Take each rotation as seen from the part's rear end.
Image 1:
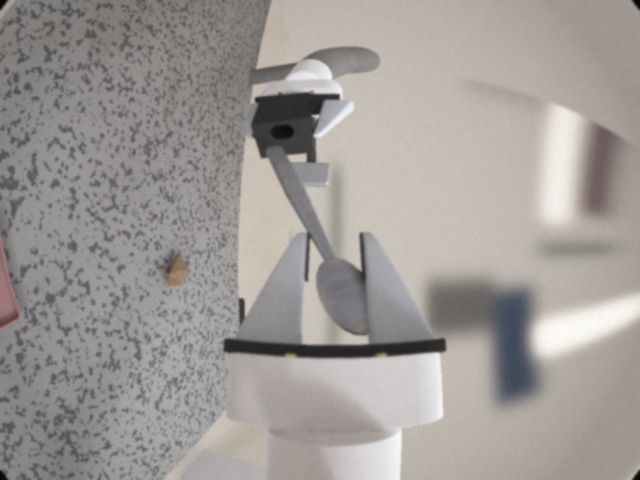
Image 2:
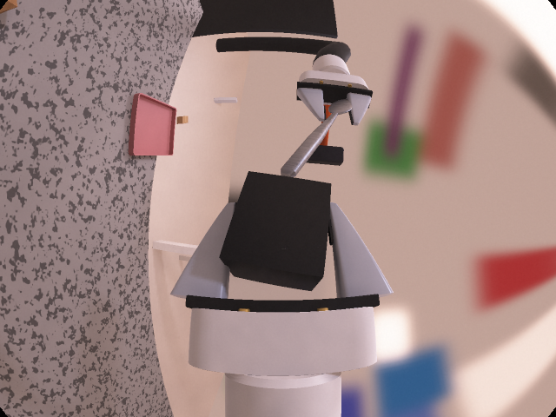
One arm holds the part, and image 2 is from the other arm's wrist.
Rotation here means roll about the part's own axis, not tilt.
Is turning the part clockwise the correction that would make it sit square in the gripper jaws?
No
